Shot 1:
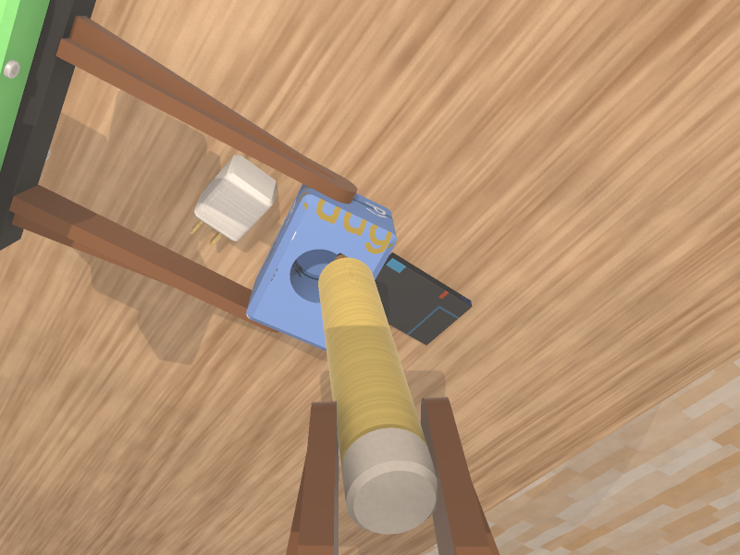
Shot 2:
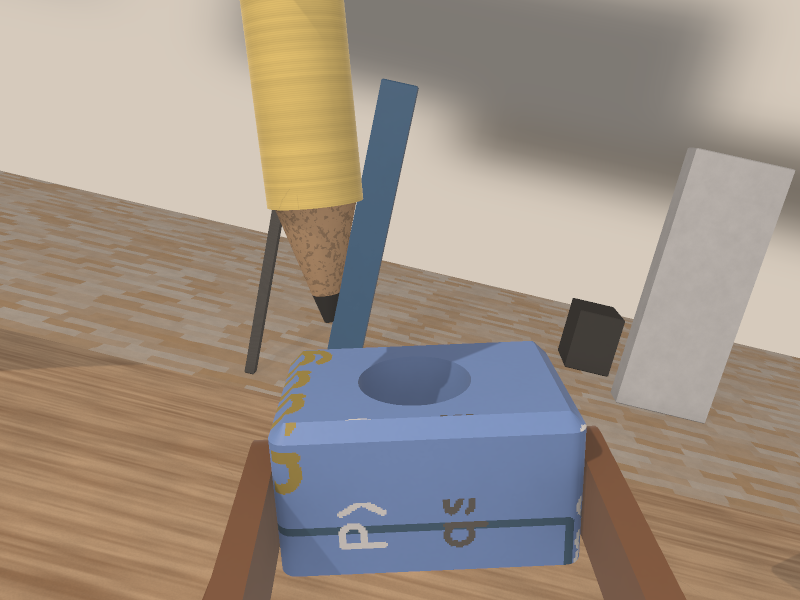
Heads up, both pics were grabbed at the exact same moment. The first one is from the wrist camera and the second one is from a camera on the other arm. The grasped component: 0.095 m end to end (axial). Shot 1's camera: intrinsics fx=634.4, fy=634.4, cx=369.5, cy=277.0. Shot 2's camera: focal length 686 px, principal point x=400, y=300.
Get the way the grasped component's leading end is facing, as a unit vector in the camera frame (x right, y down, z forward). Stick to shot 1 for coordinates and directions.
[-0.13, -0.42, 0.90]
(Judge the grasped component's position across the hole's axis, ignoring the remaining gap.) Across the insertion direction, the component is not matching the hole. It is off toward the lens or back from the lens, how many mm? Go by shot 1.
Toward the lens, 11.8 mm.
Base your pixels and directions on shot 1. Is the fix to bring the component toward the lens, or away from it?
Away from the lens, 11.8 mm.
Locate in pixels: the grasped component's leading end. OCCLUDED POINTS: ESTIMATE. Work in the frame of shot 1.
x=340, y=255
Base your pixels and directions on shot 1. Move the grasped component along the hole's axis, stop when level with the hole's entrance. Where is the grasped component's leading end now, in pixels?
x=340, y=241
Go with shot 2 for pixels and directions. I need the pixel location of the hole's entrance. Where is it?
x=414, y=379
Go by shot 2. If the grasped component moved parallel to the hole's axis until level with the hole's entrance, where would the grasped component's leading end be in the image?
x=333, y=381
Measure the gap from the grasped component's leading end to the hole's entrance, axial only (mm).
10.3 mm
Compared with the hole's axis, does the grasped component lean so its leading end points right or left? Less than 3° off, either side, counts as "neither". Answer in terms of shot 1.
left
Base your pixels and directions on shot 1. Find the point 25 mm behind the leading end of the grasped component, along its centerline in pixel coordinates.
x=348, y=294
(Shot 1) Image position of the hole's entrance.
x=319, y=276
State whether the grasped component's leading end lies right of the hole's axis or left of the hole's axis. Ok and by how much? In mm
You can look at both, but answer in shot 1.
right, 5.7 mm
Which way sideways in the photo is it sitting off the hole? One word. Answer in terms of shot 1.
right
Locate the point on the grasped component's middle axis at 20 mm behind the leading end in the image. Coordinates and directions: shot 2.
x=314, y=193
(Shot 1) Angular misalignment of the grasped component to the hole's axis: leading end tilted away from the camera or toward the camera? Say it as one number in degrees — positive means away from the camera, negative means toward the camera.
1
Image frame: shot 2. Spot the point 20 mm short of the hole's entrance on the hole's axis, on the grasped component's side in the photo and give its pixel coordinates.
x=410, y=259
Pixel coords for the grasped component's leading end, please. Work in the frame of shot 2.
x=329, y=321
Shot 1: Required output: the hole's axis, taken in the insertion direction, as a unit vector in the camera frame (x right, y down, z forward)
[-0.04, -0.43, 0.90]
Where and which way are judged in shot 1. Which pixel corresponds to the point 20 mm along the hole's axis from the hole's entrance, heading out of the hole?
x=317, y=307
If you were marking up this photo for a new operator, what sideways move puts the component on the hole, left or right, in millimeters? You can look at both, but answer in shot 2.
Right, 13.0 mm
